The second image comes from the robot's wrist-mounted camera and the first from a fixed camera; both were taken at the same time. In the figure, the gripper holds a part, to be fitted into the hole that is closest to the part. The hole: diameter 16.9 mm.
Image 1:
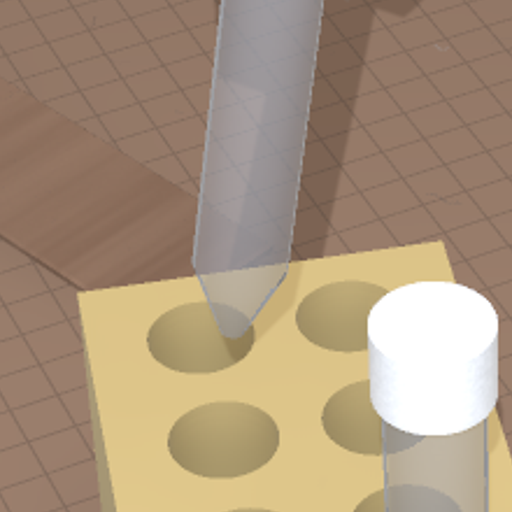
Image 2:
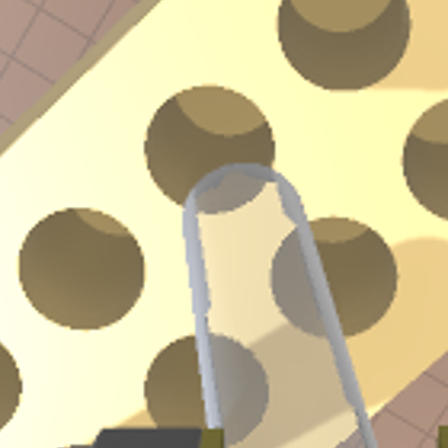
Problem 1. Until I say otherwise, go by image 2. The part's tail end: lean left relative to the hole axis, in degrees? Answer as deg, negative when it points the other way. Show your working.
Leading end at (235, 184)
50 mm back along its center line: (274, 361)
If it were straight, that would be at (211, 312)
The difference has a component of 61.3 px right
At about 10.67 px/mm, that's 61.3 / 10.67 = 5.7 mm
Its tail end leans asin(5.7 / 50) = 7° that way, so its leading end points left
Answer: -7
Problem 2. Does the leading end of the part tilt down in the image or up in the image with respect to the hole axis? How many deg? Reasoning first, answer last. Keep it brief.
Leading end at (235, 184)
50 mm back along its center line: (274, 361)
If it were straight, that would be at (211, 312)
The difference has a component of 51.3 px down in the image
At about 10.11 px/mm, that's 51.3 / 10.11 = 5.1 mm
Its tail end leans asin(5.1 / 50) = 6° that way, so its leading end points up in the image
Answer: up, 6 degrees
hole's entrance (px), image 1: (223, 439)
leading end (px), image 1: (232, 330)
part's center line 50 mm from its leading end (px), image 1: (265, 53)
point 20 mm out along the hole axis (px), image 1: (216, 340)
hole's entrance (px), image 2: (209, 150)
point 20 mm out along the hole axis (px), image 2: (199, 187)
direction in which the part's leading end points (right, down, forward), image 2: [-0.13, -0.43, 0.89]
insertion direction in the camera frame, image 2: [-0.02, -0.34, 0.94]
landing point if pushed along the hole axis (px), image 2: (242, 149)
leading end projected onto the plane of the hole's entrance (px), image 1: (238, 422)
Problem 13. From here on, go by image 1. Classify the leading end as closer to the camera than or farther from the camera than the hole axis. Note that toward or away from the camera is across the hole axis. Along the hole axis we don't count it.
farther
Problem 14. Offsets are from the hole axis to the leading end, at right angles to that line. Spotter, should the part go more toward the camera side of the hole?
Yes
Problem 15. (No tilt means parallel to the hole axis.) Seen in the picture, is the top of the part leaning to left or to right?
right
